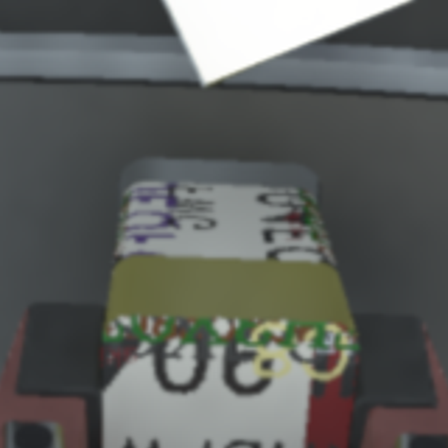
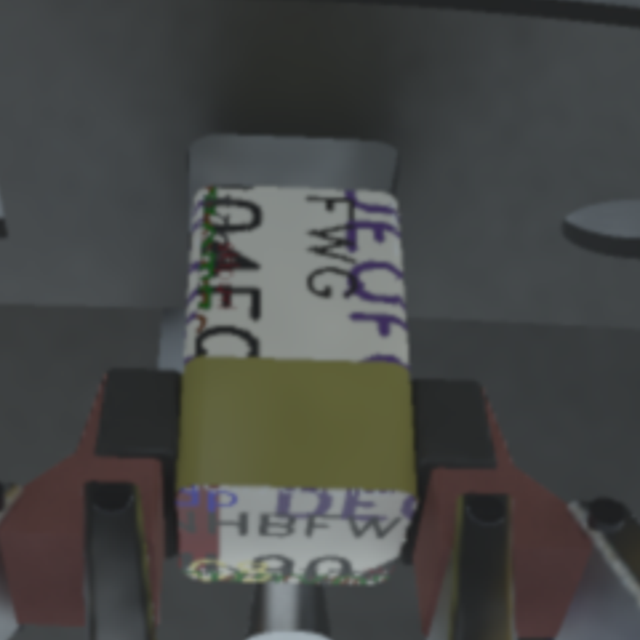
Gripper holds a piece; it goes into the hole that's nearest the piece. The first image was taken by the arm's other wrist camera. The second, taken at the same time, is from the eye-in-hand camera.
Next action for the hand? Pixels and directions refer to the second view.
It's lined up and straight, so push it straight in.
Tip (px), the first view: [216, 274]
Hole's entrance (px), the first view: [216, 256]
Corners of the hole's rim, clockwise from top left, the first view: [118, 157], [323, 165], [307, 348], [115, 342]
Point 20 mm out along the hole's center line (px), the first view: [220, 306]
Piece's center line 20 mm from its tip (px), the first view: [220, 329]
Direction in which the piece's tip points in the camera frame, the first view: [0.00, -0.44, 0.90]
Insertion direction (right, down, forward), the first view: [0.00, -0.44, 0.90]
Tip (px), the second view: [291, 251]
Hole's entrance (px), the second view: [290, 209]
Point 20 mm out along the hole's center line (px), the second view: [290, 310]
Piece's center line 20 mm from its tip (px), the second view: [291, 359]
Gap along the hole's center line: 9 mm
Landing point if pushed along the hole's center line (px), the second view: [291, 210]
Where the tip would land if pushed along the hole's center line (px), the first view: [215, 254]
